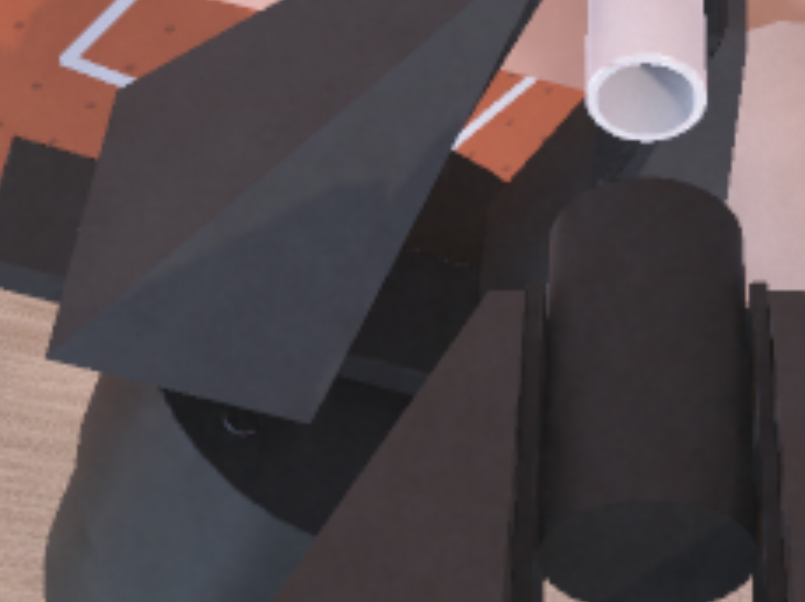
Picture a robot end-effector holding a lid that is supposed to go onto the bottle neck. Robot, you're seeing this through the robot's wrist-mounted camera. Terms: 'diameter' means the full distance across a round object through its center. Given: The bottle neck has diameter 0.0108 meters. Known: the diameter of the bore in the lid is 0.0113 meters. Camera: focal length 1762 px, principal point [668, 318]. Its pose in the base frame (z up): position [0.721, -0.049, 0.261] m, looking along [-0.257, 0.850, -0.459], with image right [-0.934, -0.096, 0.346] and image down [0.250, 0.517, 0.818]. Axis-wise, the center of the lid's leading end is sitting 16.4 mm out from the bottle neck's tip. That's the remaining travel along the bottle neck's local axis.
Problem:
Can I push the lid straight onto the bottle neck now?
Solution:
Yes. It's lined up and straight, so push it straight on.
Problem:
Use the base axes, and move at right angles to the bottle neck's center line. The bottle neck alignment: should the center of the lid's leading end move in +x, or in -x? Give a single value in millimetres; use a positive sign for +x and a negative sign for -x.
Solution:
0.0
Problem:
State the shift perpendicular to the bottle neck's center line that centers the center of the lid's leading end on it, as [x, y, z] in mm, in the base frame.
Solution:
[0.0, -0.1, 0.0]
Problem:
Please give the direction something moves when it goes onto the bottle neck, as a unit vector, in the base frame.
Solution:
[-0.35, 0.12, -0.93]
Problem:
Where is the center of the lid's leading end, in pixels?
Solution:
[646, 240]
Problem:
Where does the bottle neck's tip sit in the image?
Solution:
[646, 100]
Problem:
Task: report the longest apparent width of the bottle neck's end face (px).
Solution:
121 px
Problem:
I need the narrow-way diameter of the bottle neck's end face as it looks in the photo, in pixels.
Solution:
87 px
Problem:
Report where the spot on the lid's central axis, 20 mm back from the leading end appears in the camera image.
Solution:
[647, 438]
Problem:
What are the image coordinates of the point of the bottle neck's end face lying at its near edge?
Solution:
[646, 55]
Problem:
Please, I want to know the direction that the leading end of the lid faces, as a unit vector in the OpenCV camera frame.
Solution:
[-0.01, -0.78, 0.62]
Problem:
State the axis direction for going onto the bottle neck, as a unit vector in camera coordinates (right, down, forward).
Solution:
[-0.01, -0.78, 0.62]
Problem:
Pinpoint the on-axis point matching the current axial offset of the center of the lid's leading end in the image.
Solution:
[646, 239]
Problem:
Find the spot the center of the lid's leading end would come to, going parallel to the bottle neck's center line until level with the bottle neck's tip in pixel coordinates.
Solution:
[646, 101]
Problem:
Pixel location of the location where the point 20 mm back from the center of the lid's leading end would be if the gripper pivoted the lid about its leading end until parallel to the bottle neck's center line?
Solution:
[647, 438]
